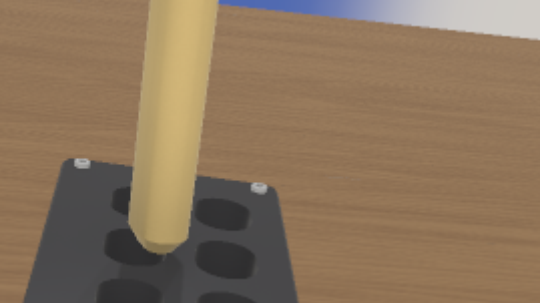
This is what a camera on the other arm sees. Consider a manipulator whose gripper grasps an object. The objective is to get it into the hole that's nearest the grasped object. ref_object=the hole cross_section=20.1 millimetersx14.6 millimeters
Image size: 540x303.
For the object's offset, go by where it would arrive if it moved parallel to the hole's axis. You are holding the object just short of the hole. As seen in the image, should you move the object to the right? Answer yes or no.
No
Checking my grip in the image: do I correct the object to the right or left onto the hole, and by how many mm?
Left, 4.7 mm
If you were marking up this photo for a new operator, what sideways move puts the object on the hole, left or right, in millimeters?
Left, 4.7 mm
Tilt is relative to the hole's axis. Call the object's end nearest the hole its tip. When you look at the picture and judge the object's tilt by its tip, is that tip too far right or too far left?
The tip is too far right.
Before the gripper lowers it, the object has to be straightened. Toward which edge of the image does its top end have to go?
Right
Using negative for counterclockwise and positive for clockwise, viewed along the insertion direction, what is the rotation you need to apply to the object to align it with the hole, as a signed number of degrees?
+26°
